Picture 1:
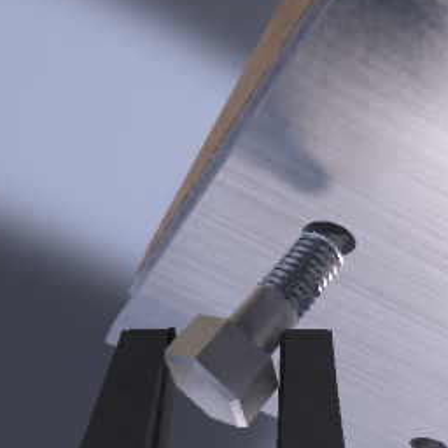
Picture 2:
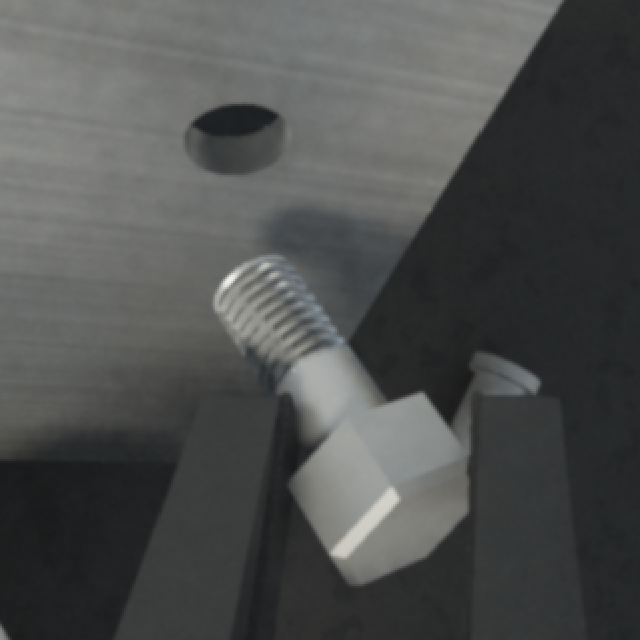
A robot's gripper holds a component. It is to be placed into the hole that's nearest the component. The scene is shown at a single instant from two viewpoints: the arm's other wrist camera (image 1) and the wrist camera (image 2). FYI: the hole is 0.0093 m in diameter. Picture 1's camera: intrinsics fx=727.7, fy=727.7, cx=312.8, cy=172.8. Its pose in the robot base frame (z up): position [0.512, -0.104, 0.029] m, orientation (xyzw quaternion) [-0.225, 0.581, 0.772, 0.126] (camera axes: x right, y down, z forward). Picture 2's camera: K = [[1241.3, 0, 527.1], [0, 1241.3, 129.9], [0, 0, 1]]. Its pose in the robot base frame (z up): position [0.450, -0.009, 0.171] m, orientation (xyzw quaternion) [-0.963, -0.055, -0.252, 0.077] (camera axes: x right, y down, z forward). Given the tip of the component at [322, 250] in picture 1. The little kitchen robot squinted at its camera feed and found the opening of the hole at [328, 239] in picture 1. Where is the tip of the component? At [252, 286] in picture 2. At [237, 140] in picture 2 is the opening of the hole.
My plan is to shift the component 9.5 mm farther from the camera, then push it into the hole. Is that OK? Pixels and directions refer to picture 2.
No. That move goes the wrong way. Tilt the component's back end 21° left, pivoting on its leading end. Shift the component 9.5 mm closer to the camera. Then guide it straight in.
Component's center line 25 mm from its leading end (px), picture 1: [213, 379]
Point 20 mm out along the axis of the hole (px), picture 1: [299, 344]
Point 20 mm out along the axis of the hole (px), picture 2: [258, 329]
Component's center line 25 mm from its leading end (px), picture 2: [397, 504]
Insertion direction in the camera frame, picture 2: [-0.23, -0.73, 0.64]
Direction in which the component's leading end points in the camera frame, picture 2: [-0.57, -0.62, 0.54]
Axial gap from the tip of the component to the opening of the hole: 9.0 mm
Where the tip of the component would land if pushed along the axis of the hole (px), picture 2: [244, 207]
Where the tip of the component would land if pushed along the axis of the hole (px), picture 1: [335, 204]
